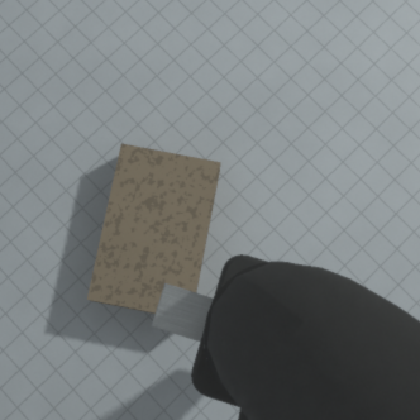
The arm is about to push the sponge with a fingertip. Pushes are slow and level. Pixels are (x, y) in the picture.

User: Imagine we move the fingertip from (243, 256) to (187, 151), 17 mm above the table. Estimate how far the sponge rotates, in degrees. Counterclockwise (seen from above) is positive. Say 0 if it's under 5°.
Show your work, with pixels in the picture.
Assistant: In the picture, it goes mostly up.
The center of mass is at (156, 232).
The push's line passes right of the center of mass.
Pushing up, right of the center of mass, turns it counterclockwise.
Answer: 25
